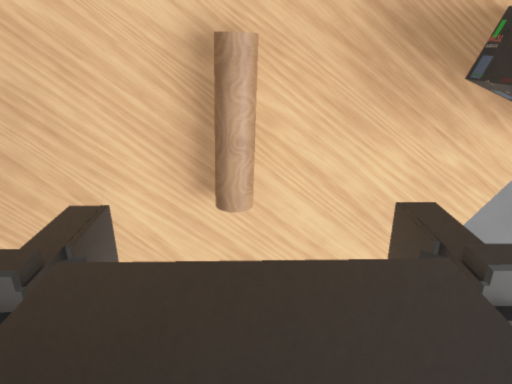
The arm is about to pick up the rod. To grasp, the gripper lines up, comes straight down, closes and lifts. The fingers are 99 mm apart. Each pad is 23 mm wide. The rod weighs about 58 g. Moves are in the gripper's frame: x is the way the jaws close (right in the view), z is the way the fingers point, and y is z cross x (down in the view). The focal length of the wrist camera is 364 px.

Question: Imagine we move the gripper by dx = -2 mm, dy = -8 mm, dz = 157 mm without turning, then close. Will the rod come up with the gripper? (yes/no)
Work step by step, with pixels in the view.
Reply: Open fingertips: [183, 125] and [315, 124]
Their height above the table: 16 mm
Way in: clear.
The fingers overlap it by 15 mm from their tips.
Width at the pads: 30 mm
Once gripped, the pads press on it about 5° from head-on.
Weight: about 58 g
Center of mass: [235, 126], 1 mm horizontally from the middle of where it's gripped
The pads can hold that.
Answer: yes

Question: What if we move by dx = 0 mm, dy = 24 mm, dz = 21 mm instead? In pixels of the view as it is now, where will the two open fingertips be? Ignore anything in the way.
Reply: [140, 258] and [366, 255]

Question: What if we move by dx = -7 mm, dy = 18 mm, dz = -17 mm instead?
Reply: [85, 307] and [381, 303]
